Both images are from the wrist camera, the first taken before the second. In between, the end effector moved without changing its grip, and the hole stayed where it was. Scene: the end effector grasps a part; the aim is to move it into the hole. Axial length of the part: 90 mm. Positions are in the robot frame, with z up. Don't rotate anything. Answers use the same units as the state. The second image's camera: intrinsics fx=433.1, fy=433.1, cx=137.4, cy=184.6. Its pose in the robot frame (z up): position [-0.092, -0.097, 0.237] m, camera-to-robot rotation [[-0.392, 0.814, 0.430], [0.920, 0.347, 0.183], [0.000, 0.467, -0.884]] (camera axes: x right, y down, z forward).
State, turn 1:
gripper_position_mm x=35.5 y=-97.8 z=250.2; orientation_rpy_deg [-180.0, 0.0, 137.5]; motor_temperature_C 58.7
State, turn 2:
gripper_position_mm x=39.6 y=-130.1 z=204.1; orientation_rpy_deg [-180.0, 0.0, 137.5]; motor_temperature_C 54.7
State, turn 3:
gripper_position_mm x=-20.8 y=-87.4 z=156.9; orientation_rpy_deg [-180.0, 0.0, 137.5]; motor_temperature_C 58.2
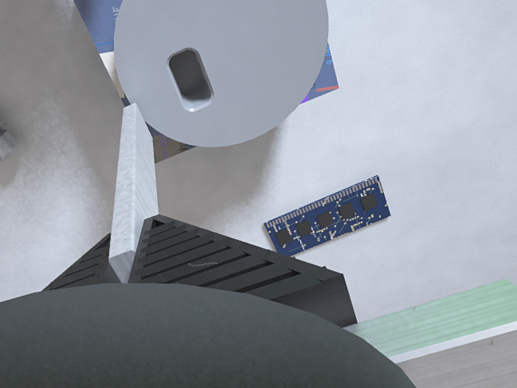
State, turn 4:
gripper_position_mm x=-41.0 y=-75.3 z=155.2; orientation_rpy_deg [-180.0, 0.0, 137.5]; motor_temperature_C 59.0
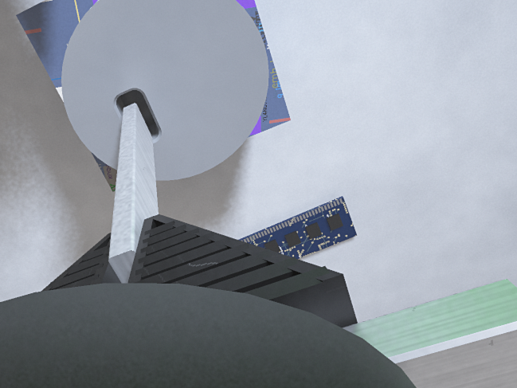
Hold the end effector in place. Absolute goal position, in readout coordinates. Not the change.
x=-41.0 y=-75.3 z=155.2
